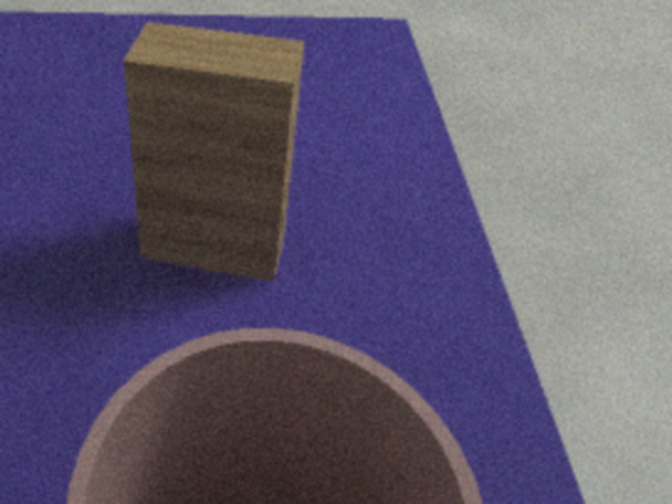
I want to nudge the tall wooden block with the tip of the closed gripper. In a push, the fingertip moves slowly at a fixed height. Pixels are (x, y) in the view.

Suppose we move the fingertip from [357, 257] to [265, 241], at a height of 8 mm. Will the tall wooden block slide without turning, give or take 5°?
Yes.

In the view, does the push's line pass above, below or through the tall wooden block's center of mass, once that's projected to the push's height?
Through it

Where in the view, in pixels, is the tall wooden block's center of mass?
[214, 159]

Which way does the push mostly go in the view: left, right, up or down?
left
